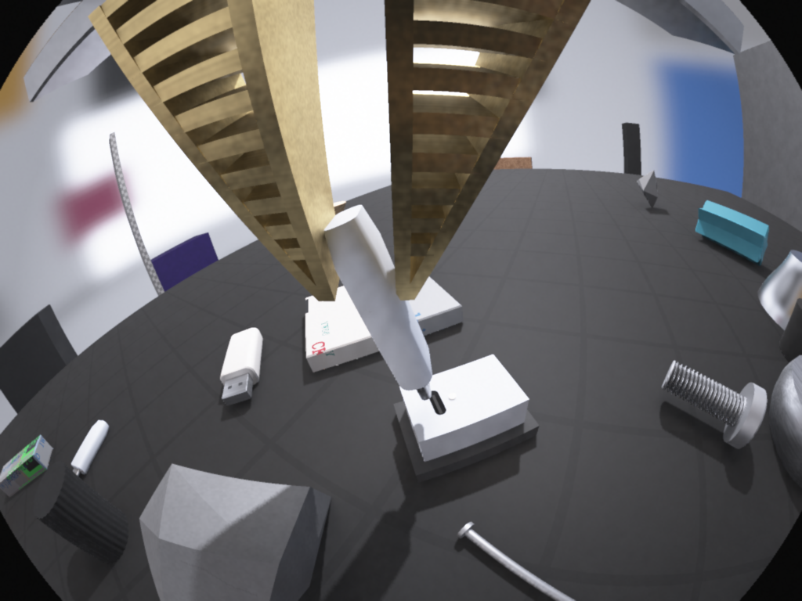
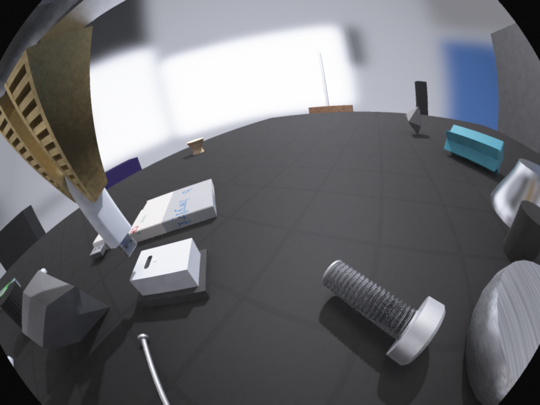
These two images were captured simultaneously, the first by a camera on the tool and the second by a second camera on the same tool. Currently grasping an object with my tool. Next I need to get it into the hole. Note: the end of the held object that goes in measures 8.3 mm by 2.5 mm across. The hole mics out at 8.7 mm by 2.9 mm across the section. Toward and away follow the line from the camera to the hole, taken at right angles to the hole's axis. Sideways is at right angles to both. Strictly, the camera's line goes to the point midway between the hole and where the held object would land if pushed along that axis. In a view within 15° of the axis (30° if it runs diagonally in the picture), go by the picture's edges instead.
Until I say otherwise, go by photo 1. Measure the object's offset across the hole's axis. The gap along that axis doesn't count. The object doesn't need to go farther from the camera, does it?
Yes, it does.
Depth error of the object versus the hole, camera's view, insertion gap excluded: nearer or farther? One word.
nearer
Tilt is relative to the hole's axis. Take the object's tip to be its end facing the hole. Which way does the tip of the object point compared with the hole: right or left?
Right
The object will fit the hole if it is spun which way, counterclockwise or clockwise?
counterclockwise
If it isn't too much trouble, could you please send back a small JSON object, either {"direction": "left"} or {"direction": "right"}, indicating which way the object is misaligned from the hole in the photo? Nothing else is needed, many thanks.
{"direction": "left"}
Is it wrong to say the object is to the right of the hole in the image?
Yes
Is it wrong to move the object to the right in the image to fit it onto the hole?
No
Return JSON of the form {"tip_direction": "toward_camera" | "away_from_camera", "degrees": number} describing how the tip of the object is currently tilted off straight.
{"tip_direction": "away_from_camera", "degrees": 2}
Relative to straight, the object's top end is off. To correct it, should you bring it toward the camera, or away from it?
away
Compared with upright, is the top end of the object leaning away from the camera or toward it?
toward
